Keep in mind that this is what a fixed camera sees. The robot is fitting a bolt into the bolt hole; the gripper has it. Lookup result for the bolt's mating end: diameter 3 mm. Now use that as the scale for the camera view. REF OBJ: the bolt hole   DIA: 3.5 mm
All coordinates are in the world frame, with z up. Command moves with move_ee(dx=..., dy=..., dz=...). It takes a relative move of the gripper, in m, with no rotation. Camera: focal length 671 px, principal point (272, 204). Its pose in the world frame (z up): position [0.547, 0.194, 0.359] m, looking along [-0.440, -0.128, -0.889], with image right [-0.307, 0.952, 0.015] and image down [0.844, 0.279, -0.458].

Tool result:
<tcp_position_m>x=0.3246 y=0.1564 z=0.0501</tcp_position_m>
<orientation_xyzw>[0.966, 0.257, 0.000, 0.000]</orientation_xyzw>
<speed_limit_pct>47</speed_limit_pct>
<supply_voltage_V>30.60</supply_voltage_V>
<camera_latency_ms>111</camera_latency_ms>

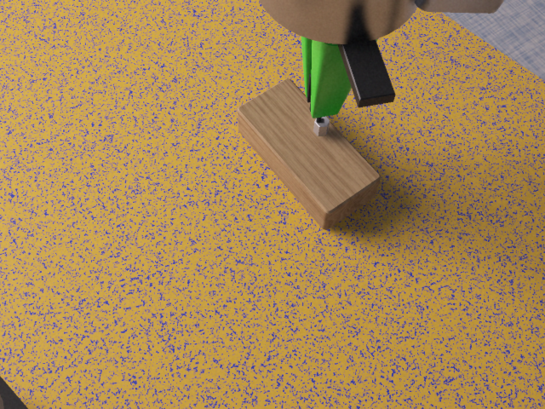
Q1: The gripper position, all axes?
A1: x=0.3246 y=0.1564 z=0.0501
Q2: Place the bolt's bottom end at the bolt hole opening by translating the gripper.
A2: move_ee(dx=-0.0011, dy=0.0019, dz=-0.0002)
